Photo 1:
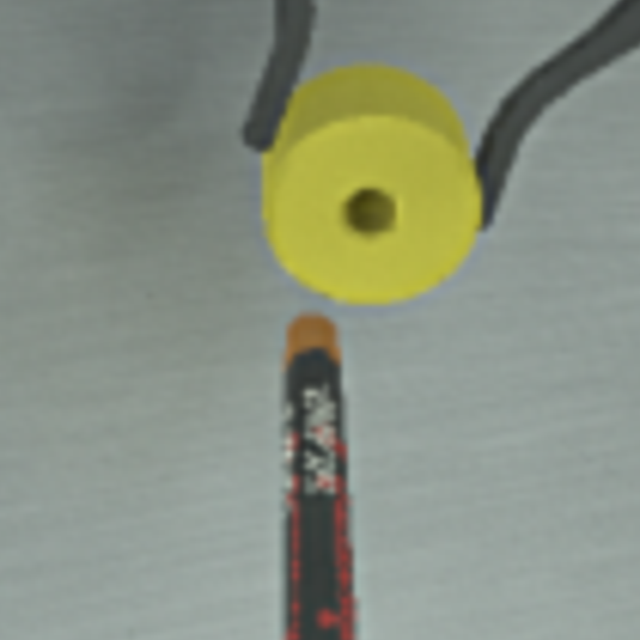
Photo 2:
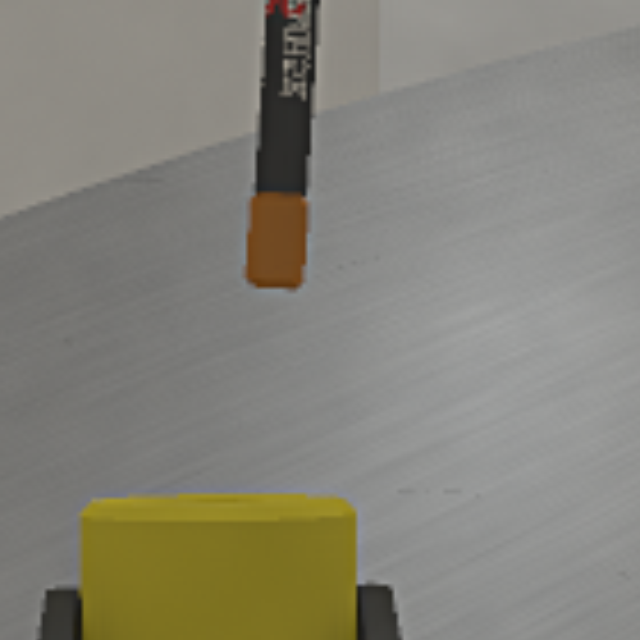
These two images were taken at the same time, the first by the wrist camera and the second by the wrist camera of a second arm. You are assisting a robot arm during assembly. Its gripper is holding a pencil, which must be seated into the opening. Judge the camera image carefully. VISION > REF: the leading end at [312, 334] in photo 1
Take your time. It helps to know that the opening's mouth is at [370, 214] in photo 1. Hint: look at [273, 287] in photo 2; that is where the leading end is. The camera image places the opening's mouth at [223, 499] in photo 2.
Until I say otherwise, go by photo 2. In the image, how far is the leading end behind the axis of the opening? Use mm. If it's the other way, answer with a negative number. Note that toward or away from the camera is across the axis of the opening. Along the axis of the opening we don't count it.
8.8
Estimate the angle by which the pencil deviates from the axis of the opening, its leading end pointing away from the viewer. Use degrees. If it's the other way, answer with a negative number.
8
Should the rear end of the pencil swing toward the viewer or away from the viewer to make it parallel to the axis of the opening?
away
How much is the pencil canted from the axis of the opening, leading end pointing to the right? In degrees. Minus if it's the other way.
-5
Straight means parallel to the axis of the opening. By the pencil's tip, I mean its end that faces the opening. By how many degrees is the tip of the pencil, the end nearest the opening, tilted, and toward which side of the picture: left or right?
5° to the left
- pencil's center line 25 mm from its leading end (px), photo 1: [314, 409]
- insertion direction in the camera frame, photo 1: [0.00, -0.72, 0.69]
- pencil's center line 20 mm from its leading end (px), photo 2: [283, 141]
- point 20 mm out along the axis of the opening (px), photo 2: [221, 342]
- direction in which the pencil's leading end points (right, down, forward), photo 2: [-0.06, 0.97, 0.23]
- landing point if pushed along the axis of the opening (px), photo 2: [276, 496]
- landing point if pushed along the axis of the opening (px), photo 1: [307, 240]
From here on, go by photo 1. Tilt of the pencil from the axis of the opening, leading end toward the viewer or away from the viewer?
away
